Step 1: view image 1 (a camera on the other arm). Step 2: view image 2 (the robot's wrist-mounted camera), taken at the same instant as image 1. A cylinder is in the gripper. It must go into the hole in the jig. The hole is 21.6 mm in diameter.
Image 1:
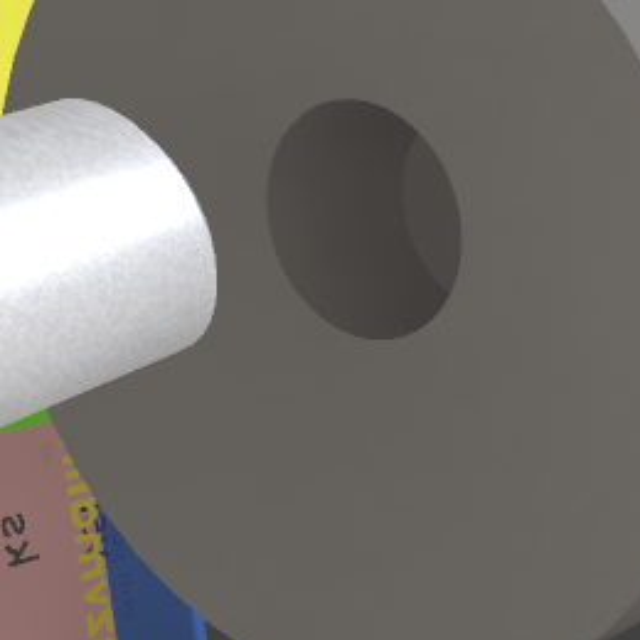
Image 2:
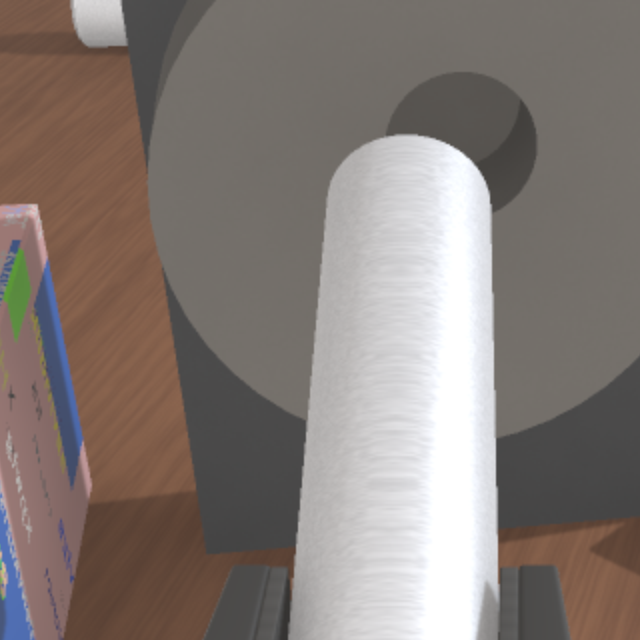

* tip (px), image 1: x=130, y=225
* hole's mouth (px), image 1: x=362, y=222
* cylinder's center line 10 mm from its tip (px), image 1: x=30, y=260
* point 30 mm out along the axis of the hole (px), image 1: x=112, y=251
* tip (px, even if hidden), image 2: x=409, y=200
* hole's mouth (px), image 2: x=461, y=148
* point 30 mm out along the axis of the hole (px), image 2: x=483, y=232
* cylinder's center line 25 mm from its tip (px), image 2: x=405, y=317
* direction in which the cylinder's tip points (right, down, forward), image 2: [-0.03, -0.73, 0.68]
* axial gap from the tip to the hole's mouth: 19 mm
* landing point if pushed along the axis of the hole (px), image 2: x=399, y=148
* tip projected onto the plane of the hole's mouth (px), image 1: x=285, y=210
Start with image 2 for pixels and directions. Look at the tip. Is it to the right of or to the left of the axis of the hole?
left
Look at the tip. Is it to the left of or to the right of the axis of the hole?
left
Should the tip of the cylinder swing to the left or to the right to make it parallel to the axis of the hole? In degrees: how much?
left, 7°
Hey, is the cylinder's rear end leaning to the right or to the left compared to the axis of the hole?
left
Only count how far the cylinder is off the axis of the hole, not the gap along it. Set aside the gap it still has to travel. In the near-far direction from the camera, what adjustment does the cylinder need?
Move it farther from the camera.
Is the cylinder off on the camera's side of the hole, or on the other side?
the camera's side
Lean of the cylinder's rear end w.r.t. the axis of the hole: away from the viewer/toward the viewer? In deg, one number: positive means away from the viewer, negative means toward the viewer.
+11
